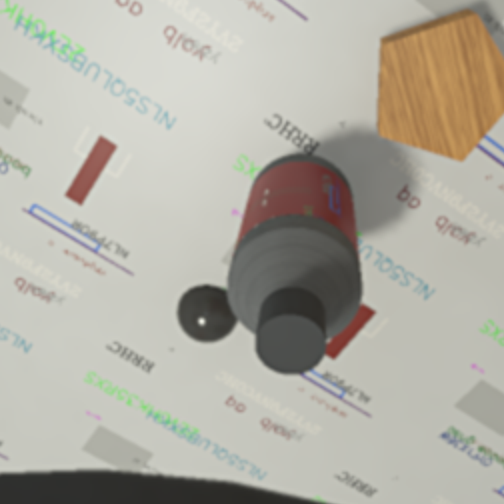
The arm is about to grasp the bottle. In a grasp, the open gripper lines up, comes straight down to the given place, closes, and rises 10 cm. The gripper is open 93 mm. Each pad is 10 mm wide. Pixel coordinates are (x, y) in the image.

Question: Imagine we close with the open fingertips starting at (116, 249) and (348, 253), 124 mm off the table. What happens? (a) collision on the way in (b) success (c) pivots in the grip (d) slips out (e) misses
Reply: e
